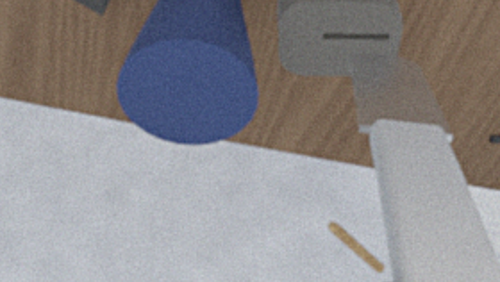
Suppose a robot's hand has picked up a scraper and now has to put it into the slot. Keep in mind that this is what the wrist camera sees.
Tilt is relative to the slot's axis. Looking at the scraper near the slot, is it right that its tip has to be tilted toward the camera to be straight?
Yes
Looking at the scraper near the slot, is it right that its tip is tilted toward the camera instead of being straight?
No
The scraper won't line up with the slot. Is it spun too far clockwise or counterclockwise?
It's spun 4° too far clockwise.
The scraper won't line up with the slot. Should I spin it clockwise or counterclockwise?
Spin it 4° counterclockwise.
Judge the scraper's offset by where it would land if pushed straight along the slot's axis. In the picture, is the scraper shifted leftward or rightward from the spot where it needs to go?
It's shifted rightward.
